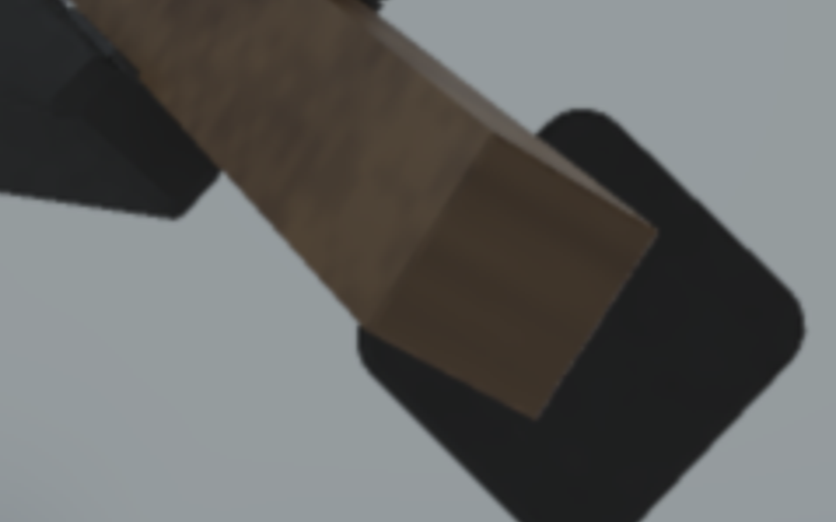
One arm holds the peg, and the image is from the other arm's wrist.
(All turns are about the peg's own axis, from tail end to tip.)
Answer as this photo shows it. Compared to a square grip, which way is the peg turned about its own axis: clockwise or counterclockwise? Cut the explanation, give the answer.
counterclockwise

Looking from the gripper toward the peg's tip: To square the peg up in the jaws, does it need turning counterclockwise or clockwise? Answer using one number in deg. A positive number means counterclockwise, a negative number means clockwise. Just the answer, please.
+12.6
